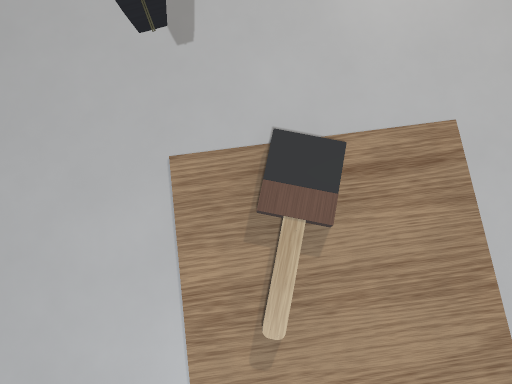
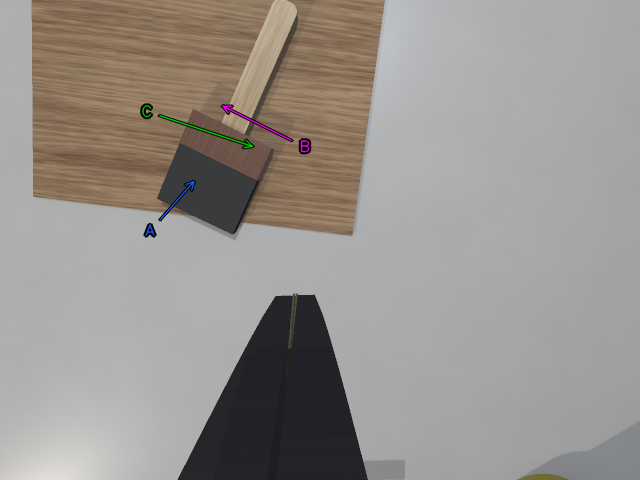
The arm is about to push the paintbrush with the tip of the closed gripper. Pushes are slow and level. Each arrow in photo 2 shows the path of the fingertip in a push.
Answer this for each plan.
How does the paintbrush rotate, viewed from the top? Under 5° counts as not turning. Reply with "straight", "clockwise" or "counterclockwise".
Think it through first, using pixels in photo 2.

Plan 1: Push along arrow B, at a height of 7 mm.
Center of mass: (230, 139)
Path: (291, 140) to (223, 106)
Looking along the push, its line passes 19 mm right of the center of mass.
Pushing on the right turns it counterclockwise.
Answer: counterclockwise
